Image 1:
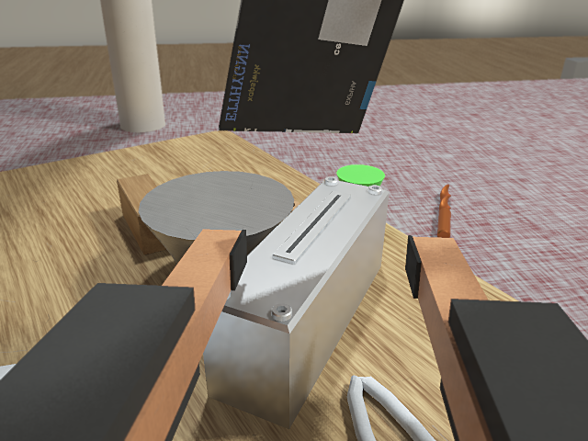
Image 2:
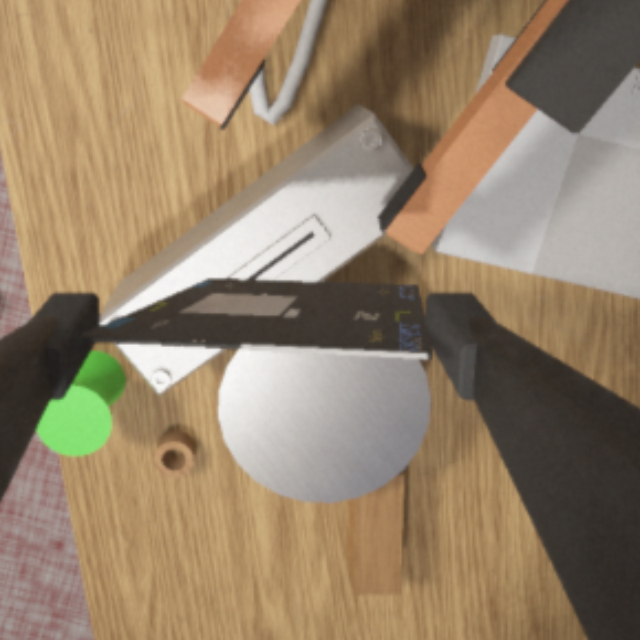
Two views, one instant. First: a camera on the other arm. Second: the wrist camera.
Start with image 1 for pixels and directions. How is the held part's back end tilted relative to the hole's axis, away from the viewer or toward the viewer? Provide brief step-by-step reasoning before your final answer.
If it were straight, the held part would be seen about 71° from end-on
It's seen about 67° from end-on
Its back end leans 71 - 67 = 4° toward the viewer, so its tip points away from the viewer
Answer: Toward

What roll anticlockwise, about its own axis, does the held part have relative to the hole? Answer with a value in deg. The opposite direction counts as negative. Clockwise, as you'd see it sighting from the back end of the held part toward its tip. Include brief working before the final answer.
Across its tip, its midline runs from (222, 130) to (354, 133)
Matched to the hole, that would run from (257, 154) to (322, 114)
So it's rolled about 37° clockwise
Answer: -37

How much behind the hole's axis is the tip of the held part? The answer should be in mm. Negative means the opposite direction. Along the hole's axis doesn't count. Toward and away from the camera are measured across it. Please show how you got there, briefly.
Image 1: tip at (293, 131), hole at (316, 220)
Image 2: tip at (311, 282), hole at (244, 283)
Let g be the gap along the axis, d the offset away from image 1's camera, and s the offset to the right in image 1
s ≈ -9.1 mm
In image 1 it looks 29.7 mm out along the axis: 0.88 g + 0.48 d + 0.01 s = 29.7
In image 2 it looks -1.8 mm out along the axis: 0.3 g + 0.87 d - 0.39 s = -1.8
Solving: g = 45.8 mm, d = -22.0 mm
Answer: -22.0
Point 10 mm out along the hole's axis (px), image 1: (316, 199)
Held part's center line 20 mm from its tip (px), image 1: (309, 74)
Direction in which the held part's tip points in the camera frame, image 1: [-0.25, 0.81, 0.53]
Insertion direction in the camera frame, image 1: [-0.01, 0.88, 0.48]
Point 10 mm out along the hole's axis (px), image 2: (243, 293)
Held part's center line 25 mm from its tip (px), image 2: (299, 295)
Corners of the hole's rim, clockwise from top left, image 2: (175, 329), (310, 231), (314, 236), (179, 334)
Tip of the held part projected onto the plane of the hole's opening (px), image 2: (302, 239)
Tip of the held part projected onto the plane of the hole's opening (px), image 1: (292, 247)
